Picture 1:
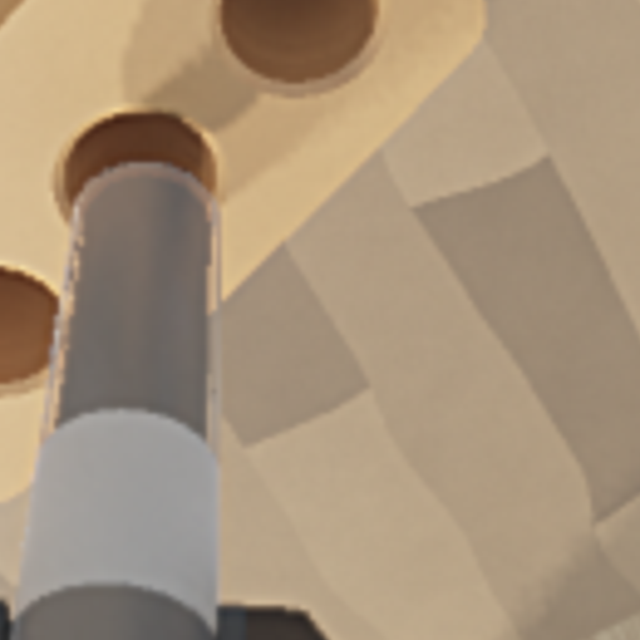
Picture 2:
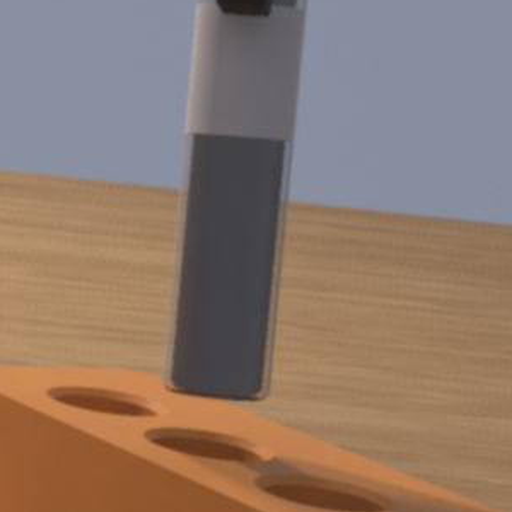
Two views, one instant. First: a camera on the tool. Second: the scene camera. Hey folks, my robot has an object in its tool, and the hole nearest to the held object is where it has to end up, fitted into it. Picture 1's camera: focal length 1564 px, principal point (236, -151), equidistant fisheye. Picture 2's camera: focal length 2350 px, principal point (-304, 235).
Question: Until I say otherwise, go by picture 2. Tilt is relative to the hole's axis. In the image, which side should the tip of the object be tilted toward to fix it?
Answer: Left

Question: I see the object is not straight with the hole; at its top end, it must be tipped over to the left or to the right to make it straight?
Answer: It must be tipped to the right.

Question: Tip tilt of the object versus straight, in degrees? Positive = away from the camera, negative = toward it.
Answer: -6°

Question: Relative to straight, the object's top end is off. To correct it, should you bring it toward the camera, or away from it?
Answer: toward
